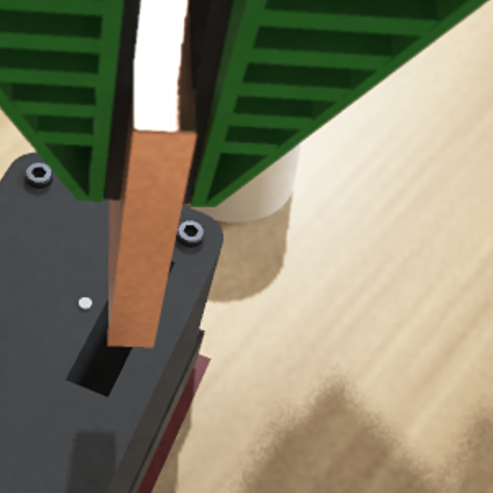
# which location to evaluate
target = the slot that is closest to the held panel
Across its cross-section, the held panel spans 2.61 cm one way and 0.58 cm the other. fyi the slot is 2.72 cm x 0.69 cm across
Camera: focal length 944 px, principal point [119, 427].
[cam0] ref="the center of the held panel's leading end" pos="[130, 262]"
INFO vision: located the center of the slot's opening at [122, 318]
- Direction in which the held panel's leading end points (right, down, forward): [-0.07, 0.44, 0.89]
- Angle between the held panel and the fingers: 0.0°
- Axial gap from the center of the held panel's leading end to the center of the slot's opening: 21.2 mm
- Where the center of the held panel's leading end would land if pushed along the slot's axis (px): [118, 346]
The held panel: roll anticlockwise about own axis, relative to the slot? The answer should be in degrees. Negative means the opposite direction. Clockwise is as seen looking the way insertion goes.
22.8
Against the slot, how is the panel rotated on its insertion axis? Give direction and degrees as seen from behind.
Anticlockwise 22.8°
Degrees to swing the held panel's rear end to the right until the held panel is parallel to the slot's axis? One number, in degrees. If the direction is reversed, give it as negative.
0.0
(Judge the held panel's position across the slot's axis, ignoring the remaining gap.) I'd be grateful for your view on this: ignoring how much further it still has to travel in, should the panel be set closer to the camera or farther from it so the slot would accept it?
farther
